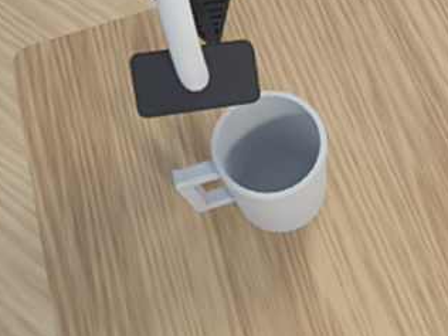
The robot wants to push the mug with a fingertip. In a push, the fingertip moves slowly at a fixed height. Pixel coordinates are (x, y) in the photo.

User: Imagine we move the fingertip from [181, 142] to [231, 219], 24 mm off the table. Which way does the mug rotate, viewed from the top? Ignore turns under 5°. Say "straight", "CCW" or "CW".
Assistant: CCW
